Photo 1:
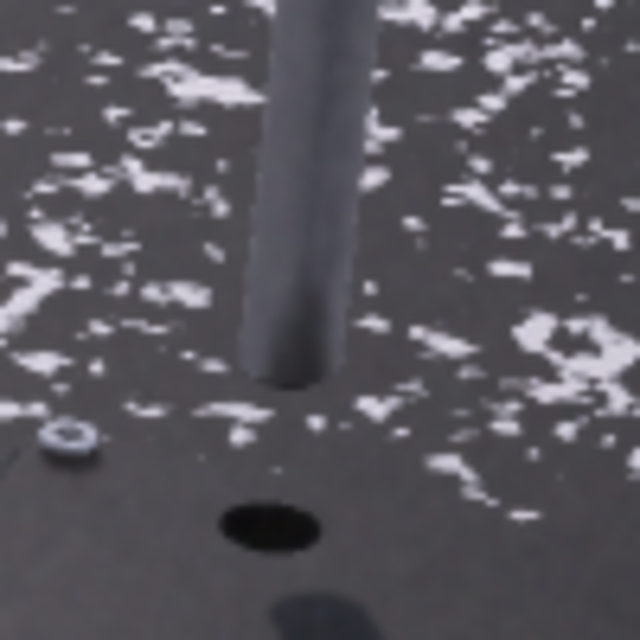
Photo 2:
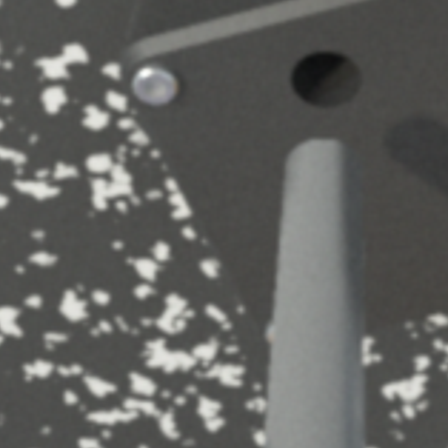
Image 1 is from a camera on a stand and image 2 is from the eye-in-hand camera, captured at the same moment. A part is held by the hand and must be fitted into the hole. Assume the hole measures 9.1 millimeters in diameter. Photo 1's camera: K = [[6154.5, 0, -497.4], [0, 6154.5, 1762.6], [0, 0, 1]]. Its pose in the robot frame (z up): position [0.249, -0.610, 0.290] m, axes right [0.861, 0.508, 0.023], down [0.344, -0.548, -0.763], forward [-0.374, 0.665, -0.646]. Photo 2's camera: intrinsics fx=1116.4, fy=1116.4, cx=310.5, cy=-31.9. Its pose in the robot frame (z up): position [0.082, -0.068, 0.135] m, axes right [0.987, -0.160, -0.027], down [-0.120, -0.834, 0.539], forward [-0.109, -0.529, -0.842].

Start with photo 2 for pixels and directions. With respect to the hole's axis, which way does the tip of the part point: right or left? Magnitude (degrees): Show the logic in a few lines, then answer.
Tip at (324, 163)
30 mm back along its center line: (316, 385)
If it were straight, that would be at (318, 385)
The difference has a component of 2.2 px left
At about 10.81 px/mm, that's 2.2 / 10.81 = 0.2 mm
Its rear end leans asin(0.2 / 30) = 0° that way
=> 0°
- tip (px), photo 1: (288, 370)
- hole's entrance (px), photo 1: (270, 527)
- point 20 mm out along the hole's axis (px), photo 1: (294, 320)
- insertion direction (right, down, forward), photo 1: [-0.02, 0.76, 0.65]
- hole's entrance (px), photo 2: (326, 79)
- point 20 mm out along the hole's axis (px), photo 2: (323, 191)
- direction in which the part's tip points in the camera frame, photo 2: [0.03, -0.54, 0.84]
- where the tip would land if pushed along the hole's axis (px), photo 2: (326, 80)
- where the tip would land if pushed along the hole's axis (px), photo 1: (270, 528)
